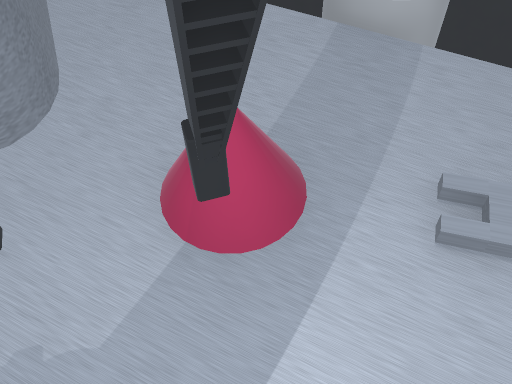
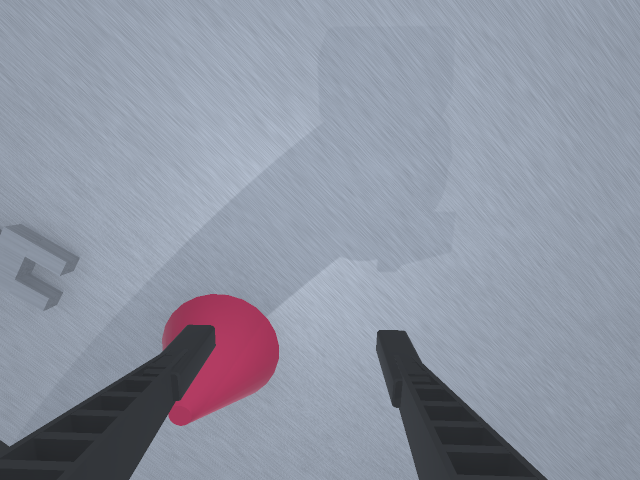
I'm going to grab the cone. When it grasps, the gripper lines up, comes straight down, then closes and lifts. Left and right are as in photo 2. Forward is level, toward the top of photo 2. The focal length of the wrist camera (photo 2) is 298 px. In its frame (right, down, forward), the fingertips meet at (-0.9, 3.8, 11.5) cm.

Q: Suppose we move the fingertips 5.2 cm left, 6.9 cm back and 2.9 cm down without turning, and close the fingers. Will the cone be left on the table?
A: Yes.

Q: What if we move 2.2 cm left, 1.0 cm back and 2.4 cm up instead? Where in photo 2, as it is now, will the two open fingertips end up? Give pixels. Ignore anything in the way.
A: (121, 404) and (317, 410)
